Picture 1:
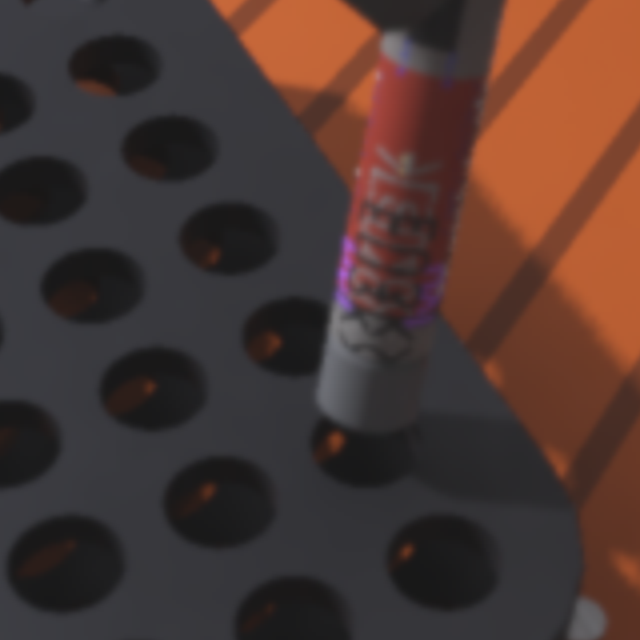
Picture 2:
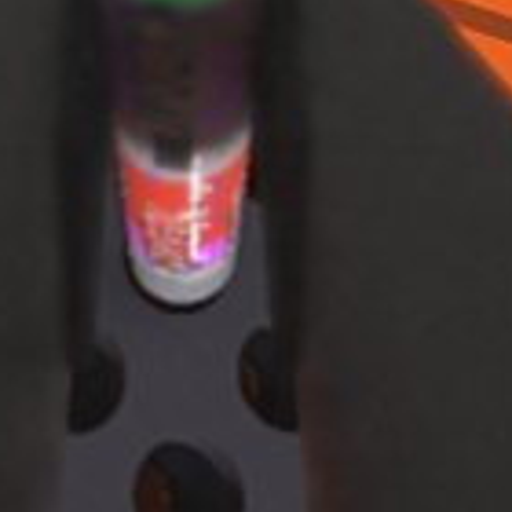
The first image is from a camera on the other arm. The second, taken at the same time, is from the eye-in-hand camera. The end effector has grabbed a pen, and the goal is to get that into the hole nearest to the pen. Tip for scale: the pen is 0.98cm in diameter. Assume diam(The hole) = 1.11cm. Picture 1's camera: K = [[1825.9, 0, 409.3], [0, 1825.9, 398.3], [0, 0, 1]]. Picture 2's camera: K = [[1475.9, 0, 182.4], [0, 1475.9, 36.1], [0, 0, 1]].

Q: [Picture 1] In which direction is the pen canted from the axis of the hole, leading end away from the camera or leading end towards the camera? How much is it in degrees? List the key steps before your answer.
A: If it were straight, the pen would be seen about 39° from end-on
It's seen about 59° from end-on
Its back end leans 59 - 39 = 20° away from the camera, so its leading end points towards the camera
Answer: towards, 20 degrees
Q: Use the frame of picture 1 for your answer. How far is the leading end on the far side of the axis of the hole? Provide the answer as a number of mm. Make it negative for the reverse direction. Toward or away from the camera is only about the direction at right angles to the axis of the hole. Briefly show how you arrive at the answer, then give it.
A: Picture 1: leading end at [365, 412], hole at [366, 443]
Picture 2: leading end at [182, 253], hole at [176, 258]
Let g be the gap along the axis, d the offset away from picture 1's camera, and s the offset to the right in picture 1
s ≈ -0.2 mm
In picture 1 it looks 3.0 mm out along the axis: 0.62 g + 0.79 d = 3.0
In picture 2 it looks 0.7 mm out along the axis: 0.42 g - 0.87 d + 0.27 s = 0.7
Solving: g = 3.7 mm, d = 0.9 mm
Answer: 0.9
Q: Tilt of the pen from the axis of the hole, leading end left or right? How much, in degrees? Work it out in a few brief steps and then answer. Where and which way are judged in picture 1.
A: Leading end at [365, 412]
30 mm back along its center line: [423, 127]
If it were straight, that would be at [376, 188]
The difference has a component of 44.9 px right
At about 11.57 px/mm, that's 44.9 / 11.57 = 3.9 mm
Its back end leans asin(3.9 / 30) = 7° that way, so its leading end points left
Answer: left, 7 degrees
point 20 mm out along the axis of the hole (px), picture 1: [373, 306]
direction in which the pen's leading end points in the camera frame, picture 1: [-0.18, 0.84, 0.50]
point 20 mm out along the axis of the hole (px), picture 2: [259, 204]
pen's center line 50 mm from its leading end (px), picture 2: [182, 42]
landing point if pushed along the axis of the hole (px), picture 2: [168, 262]
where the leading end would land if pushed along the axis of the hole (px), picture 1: [364, 436]
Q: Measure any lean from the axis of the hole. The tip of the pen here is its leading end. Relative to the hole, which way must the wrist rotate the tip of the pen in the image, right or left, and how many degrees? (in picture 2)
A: Left, 21 degrees
